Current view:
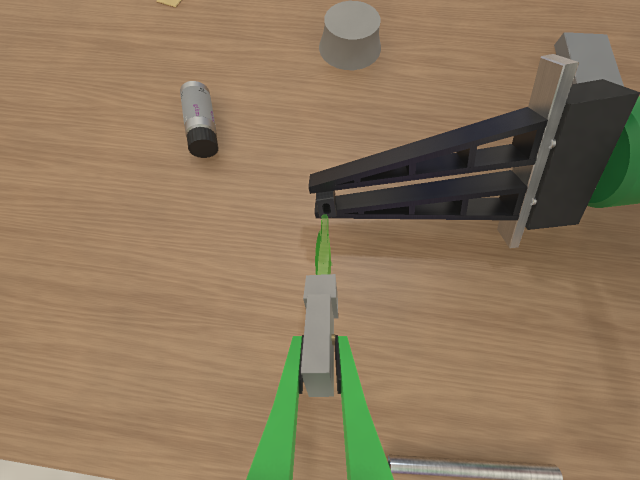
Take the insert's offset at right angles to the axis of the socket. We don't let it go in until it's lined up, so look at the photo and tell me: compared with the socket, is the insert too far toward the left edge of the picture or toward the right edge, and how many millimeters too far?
Toward the left edge, 1.0 mm
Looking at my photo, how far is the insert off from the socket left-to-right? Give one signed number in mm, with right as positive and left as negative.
-1.0 mm
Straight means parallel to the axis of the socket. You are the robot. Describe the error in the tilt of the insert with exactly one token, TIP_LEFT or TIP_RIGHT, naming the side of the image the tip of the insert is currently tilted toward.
TIP_RIGHT
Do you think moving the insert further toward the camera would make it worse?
Yes
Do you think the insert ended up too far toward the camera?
Yes
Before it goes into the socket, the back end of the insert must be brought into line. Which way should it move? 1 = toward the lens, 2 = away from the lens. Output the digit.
1
